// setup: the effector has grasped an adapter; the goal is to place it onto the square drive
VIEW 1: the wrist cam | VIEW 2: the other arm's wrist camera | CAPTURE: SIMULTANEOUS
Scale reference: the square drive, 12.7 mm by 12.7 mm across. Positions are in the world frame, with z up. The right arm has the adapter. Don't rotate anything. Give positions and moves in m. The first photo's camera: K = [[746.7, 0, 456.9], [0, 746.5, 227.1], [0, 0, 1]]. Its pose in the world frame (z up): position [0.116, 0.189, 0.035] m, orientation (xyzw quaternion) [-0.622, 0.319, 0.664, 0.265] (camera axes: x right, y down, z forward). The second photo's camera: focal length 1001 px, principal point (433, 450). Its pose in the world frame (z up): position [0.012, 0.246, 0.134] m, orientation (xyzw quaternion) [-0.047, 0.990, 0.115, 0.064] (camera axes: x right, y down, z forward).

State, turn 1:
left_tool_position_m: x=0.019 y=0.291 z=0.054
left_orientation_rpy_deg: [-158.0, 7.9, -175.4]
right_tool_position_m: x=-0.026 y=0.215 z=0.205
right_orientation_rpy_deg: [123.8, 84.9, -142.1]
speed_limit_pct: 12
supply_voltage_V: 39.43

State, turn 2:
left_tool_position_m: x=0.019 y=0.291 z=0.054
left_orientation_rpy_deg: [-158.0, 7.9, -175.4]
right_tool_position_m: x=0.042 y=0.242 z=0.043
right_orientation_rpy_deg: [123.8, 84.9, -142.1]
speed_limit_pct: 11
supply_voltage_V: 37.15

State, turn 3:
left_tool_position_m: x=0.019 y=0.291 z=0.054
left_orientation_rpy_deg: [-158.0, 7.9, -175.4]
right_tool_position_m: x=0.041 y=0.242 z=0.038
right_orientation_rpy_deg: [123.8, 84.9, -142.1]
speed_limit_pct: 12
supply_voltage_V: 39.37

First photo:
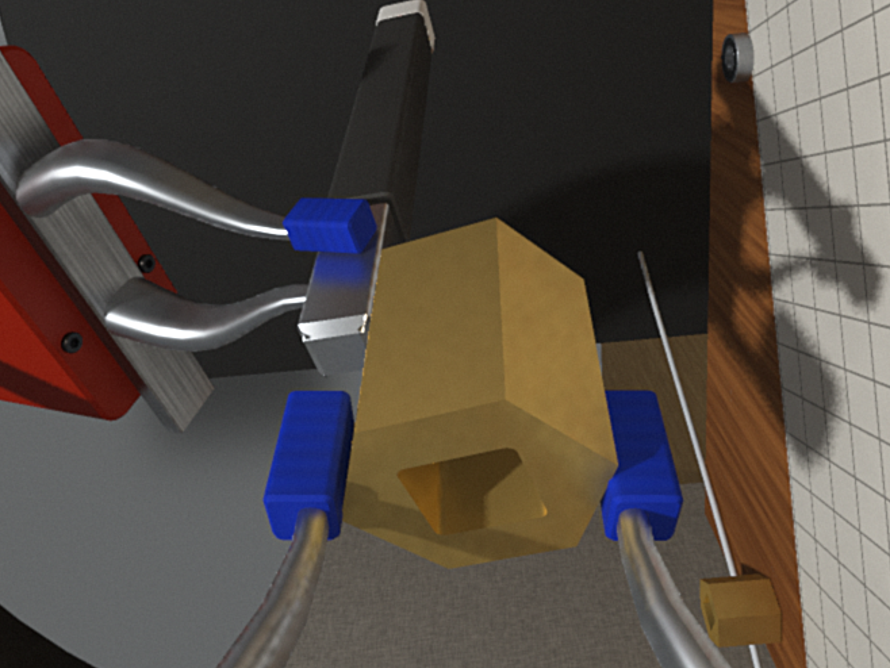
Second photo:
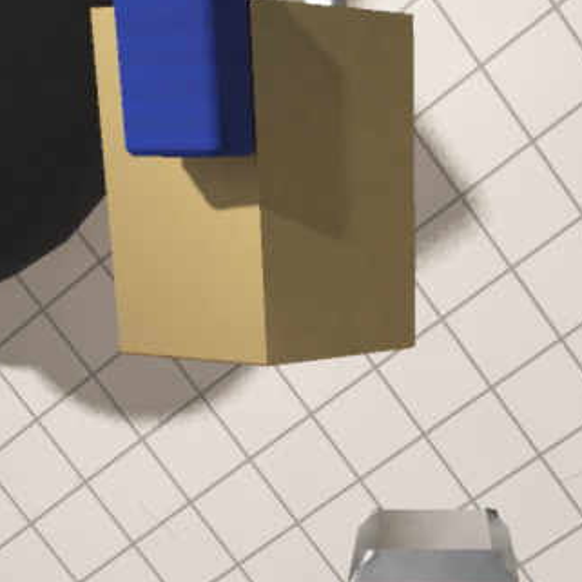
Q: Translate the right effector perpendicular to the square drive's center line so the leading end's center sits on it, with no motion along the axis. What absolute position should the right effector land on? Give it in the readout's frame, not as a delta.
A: x=0.021 y=0.242 z=0.061
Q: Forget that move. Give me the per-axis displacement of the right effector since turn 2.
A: x=-0.001 y=0.000 z=-0.005
